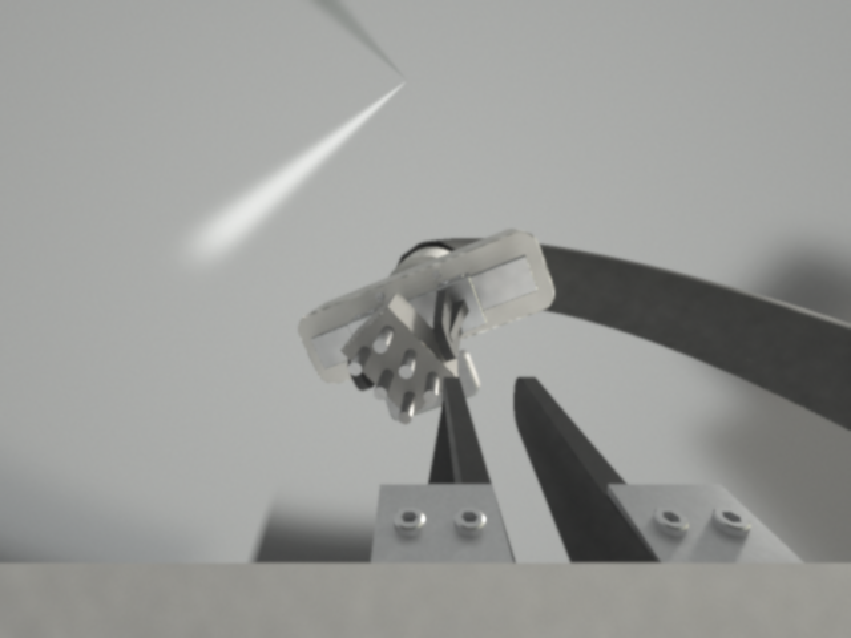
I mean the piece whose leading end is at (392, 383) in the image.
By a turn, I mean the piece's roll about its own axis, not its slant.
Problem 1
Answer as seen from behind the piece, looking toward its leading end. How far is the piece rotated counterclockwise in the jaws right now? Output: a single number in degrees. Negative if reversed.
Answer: -21
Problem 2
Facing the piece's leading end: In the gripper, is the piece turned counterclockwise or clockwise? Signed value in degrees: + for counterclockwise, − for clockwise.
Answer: 21
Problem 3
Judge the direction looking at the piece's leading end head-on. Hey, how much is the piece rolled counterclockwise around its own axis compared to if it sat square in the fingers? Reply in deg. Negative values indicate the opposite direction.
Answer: 21
